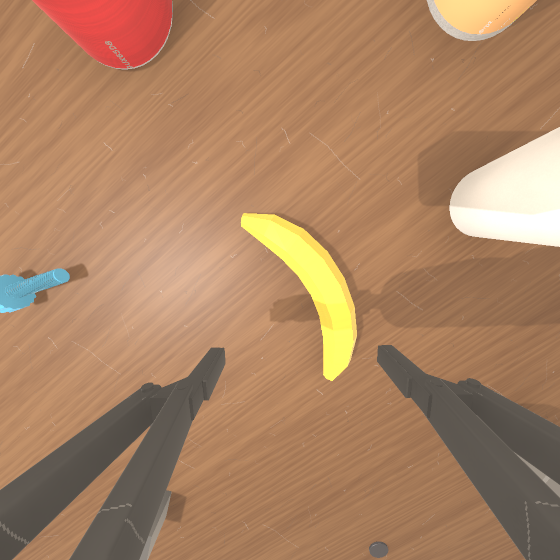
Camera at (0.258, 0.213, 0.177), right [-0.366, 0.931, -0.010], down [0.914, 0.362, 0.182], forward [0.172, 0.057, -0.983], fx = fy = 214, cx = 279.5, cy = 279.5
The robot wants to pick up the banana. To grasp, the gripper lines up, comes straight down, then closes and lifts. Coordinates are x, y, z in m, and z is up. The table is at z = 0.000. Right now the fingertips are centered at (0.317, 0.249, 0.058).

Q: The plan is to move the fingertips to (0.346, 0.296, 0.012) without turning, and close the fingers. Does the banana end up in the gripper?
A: No.
